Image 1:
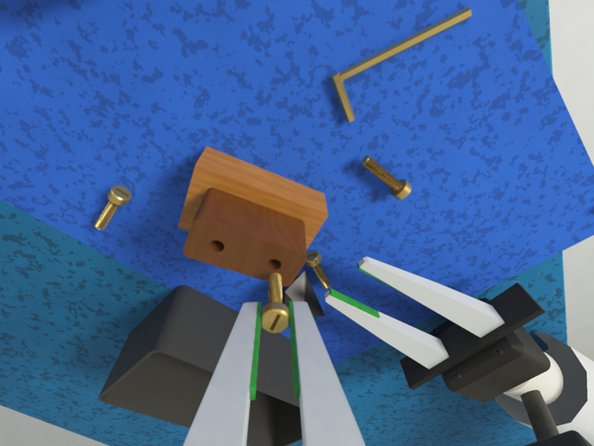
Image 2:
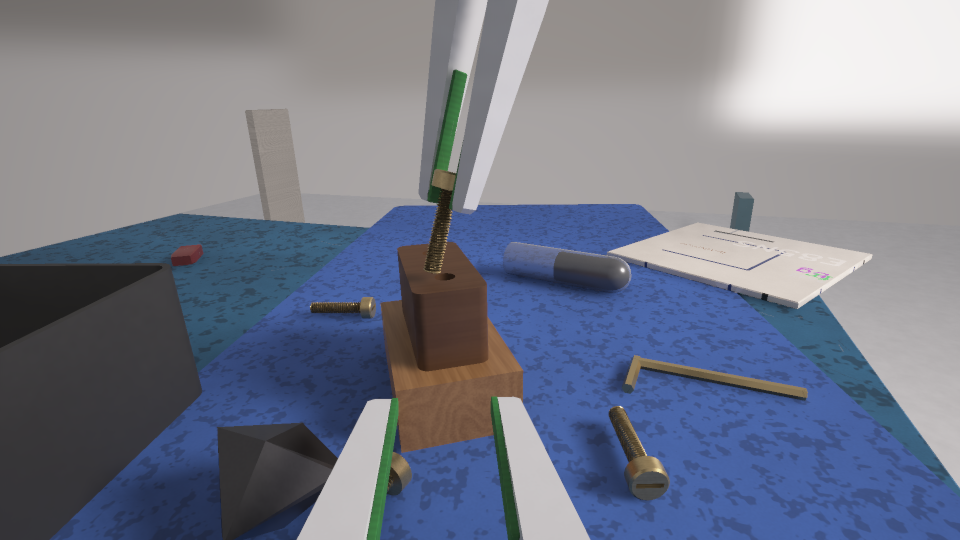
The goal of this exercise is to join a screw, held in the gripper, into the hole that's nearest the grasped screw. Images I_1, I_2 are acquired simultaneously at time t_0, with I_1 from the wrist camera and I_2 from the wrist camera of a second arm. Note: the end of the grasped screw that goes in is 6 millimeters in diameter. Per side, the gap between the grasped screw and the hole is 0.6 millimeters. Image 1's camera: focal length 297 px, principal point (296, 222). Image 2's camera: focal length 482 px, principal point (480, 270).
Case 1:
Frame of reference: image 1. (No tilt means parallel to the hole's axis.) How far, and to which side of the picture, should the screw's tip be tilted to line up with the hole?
2° to the right

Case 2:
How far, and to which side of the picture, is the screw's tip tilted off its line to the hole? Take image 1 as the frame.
2° to the left

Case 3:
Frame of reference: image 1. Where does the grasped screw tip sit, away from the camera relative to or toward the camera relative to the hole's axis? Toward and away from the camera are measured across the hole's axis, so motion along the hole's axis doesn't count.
Away

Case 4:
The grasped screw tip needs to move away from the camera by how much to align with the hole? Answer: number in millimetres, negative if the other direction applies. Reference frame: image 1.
-6

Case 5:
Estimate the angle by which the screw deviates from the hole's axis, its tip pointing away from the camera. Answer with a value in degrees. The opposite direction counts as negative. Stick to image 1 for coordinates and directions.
+16

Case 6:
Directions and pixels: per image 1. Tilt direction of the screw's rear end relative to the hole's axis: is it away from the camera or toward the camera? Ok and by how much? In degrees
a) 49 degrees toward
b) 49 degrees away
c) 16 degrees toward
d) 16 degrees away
c

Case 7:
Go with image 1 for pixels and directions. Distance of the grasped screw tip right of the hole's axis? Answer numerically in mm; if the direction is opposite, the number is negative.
+1

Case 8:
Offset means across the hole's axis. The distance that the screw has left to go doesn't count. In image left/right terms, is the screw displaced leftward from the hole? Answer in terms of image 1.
No

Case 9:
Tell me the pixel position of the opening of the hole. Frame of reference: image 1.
(274, 264)

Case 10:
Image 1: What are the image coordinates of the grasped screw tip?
(275, 277)

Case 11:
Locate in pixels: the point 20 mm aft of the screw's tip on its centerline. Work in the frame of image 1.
(275, 302)

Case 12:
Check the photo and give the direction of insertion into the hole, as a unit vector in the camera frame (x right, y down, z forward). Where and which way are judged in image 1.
[-0.01, -0.59, 0.81]

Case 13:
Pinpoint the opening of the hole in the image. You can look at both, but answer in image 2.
(444, 276)

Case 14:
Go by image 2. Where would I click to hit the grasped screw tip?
(431, 271)

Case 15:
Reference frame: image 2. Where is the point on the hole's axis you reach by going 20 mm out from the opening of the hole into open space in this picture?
(441, 219)

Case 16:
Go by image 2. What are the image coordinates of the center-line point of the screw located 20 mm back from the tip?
(443, 212)

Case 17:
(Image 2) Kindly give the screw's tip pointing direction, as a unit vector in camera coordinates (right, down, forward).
[-0.22, 0.96, 0.20]

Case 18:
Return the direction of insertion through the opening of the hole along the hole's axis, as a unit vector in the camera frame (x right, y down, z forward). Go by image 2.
[0.03, 0.94, 0.33]

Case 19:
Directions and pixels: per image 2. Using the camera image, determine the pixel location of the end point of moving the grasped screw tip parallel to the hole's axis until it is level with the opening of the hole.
(432, 281)

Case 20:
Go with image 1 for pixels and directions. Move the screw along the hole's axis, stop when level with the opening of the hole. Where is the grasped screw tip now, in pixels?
(275, 272)

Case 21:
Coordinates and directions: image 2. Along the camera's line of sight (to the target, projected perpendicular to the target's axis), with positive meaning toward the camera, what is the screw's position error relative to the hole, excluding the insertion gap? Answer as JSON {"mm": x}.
{"mm": 4}

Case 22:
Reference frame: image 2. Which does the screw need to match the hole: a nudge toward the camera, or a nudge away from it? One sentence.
It needs a nudge away from the camera.

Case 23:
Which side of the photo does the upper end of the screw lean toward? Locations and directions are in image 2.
The right.

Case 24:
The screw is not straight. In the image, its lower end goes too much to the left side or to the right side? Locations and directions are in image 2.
left

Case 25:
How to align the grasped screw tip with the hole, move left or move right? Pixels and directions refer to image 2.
Right
